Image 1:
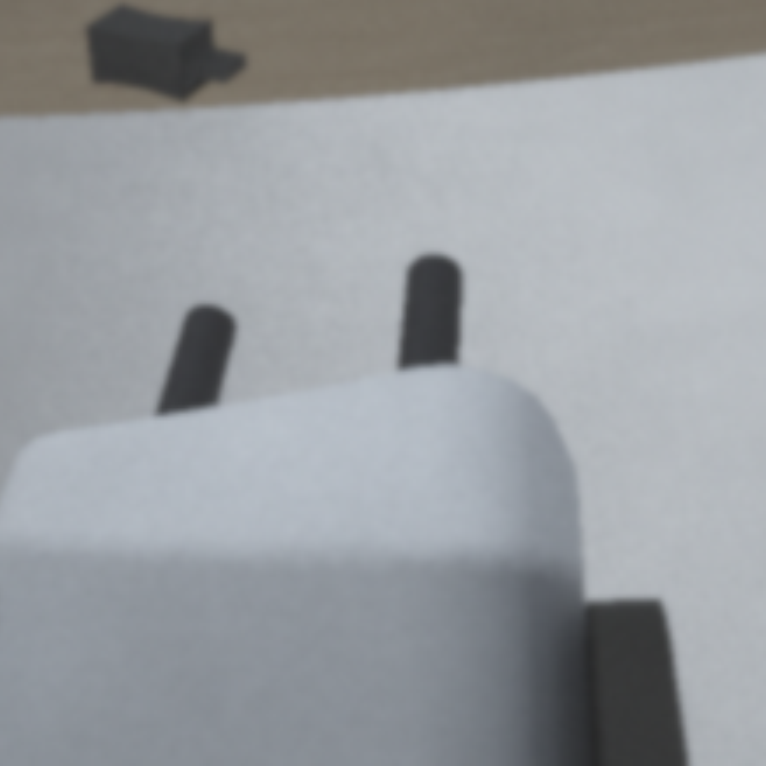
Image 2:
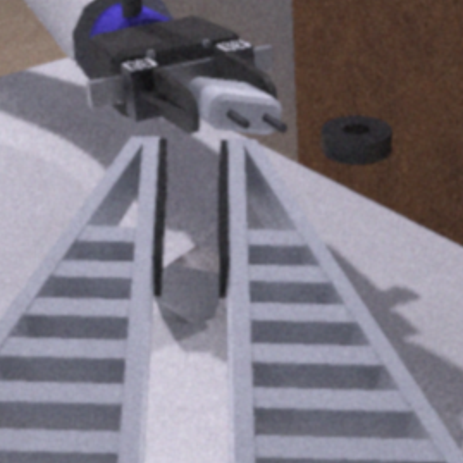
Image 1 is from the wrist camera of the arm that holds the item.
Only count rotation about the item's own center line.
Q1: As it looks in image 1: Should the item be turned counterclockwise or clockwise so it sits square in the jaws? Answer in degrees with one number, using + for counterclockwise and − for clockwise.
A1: -18
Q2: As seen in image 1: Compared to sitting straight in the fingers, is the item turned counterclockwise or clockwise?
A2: Counterclockwise
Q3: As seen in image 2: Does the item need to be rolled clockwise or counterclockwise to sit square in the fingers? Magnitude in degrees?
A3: 18° counterclockwise
